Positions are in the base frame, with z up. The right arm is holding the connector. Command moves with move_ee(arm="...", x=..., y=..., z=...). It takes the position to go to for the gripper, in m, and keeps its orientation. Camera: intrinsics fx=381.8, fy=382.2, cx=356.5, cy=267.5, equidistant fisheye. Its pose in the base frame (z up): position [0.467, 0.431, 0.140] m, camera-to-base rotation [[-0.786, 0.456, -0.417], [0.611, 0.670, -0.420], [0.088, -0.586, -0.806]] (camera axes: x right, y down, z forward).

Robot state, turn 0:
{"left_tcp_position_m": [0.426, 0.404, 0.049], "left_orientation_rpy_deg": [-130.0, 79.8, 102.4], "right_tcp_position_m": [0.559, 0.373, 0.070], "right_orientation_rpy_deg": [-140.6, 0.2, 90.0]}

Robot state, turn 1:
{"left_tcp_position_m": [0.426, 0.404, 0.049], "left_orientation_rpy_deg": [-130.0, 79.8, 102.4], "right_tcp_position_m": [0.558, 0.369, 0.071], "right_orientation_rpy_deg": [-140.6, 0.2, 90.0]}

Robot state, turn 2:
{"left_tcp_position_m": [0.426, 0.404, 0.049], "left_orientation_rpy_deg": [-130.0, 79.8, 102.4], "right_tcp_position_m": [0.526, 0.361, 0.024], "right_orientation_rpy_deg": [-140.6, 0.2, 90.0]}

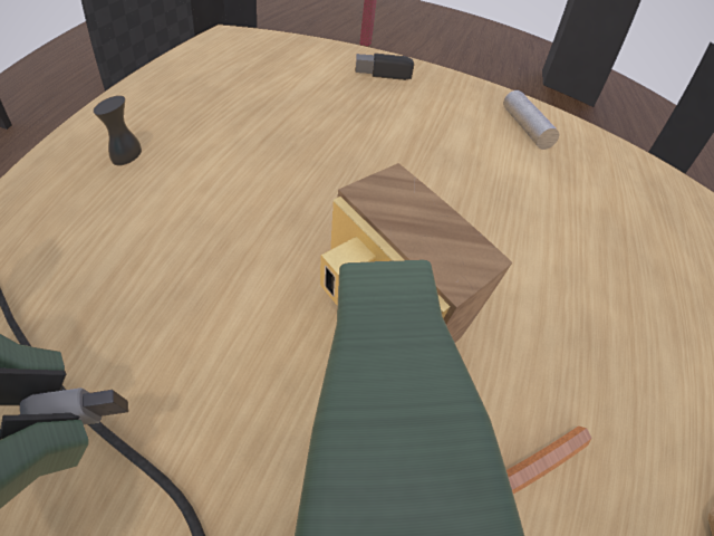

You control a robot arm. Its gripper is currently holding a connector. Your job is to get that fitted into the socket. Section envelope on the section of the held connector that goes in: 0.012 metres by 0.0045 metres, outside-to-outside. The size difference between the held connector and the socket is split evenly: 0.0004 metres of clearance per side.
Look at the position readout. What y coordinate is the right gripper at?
0.361
